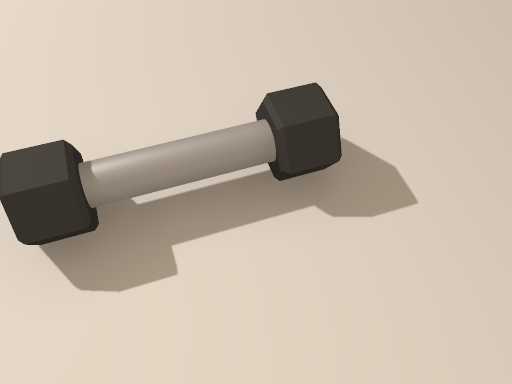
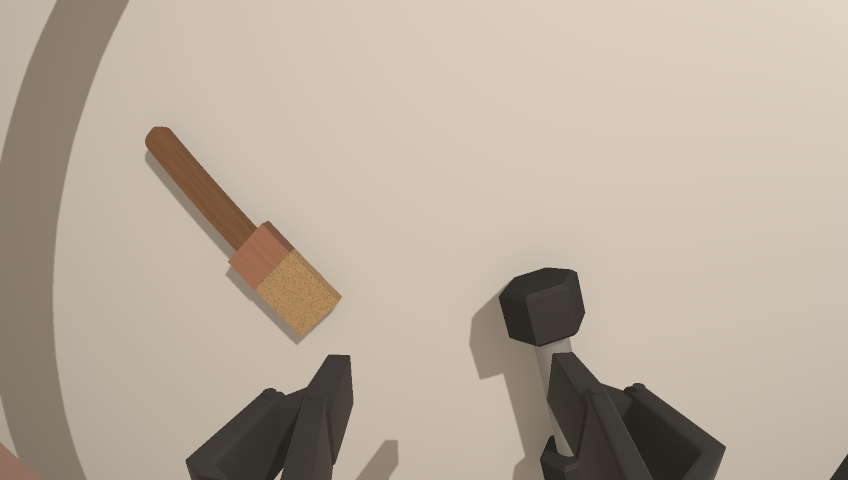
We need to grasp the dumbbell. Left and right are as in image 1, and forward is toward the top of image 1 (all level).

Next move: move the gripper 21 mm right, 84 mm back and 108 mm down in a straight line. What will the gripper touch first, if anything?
Nothing
